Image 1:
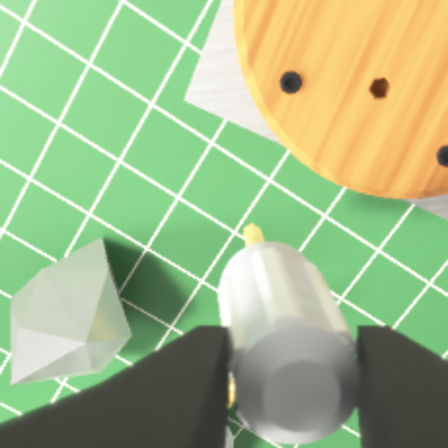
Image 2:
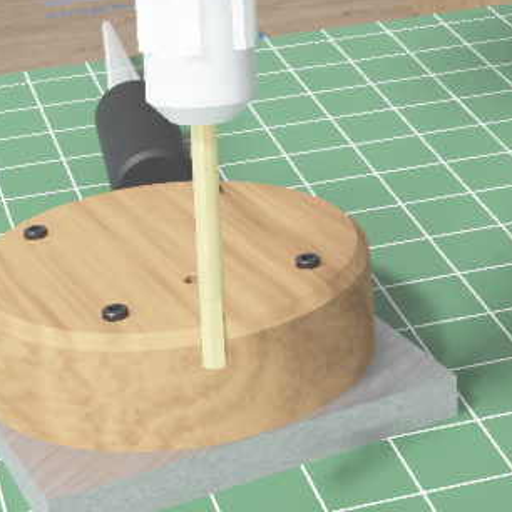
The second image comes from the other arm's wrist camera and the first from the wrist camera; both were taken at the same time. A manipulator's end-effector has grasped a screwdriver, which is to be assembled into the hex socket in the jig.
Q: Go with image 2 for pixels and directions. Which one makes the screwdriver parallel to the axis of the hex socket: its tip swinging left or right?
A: Right

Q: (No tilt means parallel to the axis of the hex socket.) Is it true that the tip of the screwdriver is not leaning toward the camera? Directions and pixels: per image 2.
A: No

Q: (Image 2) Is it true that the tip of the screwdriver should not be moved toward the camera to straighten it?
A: Yes

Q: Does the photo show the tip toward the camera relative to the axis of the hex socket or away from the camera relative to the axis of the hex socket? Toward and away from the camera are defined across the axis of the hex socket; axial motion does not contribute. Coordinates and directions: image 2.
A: Toward

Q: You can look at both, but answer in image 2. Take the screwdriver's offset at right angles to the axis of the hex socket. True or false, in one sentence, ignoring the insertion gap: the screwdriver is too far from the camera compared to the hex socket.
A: False, it is not too far from the camera.

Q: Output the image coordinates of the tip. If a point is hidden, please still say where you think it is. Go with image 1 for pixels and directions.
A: (251, 232)

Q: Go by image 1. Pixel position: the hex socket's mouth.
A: (380, 88)

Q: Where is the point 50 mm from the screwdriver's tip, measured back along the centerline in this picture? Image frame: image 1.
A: (276, 315)

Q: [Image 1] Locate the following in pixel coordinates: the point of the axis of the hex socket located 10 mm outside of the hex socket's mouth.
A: (386, 97)

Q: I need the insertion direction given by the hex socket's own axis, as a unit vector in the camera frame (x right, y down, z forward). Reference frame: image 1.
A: [0.00, -0.44, 0.90]

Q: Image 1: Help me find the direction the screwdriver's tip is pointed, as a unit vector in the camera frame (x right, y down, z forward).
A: [-0.11, -0.39, 0.91]

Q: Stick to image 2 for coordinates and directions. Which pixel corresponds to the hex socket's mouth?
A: (195, 278)

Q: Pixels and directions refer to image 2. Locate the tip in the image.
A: (215, 366)

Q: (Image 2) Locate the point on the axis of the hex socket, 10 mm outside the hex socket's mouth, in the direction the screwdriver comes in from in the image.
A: (190, 217)

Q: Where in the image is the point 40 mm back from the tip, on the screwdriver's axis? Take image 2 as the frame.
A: (200, 74)

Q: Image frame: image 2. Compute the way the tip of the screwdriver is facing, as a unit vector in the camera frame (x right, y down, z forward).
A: [0.05, 1.00, 0.07]

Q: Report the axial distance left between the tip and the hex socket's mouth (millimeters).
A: 2.1 mm

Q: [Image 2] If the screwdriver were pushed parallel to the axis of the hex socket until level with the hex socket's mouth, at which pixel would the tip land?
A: (217, 380)

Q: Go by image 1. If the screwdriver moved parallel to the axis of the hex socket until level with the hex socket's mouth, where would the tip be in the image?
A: (252, 228)

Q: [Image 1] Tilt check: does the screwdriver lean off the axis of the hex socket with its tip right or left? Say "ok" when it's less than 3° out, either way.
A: Left

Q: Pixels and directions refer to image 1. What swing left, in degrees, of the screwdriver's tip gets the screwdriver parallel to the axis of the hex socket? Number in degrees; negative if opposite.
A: -6

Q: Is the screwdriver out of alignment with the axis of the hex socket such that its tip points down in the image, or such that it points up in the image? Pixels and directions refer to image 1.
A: Down
